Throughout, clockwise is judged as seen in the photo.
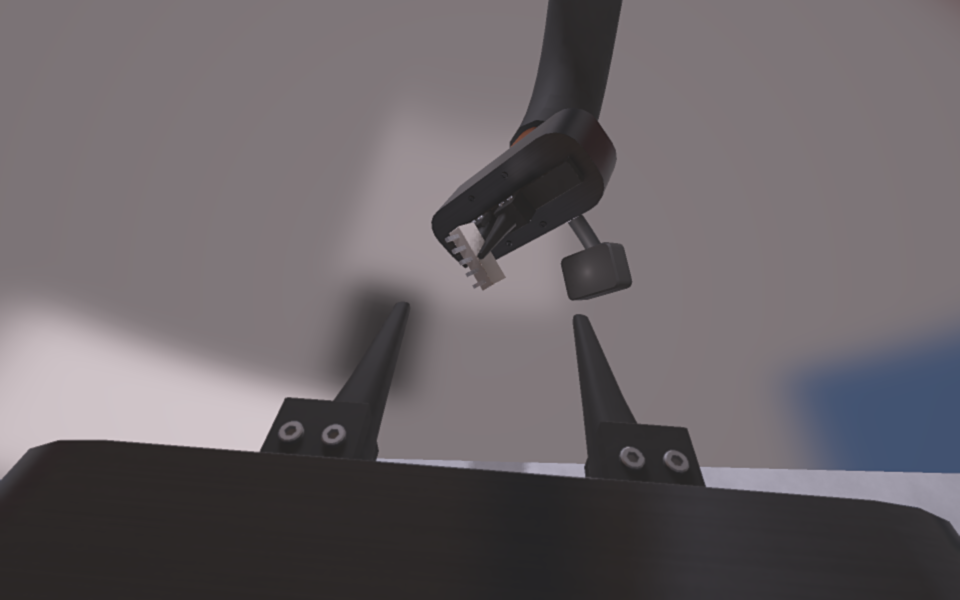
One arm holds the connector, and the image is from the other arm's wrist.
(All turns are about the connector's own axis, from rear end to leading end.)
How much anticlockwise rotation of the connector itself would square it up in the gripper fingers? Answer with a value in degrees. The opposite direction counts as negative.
-5
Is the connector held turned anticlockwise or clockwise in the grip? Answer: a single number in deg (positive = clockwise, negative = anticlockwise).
-5
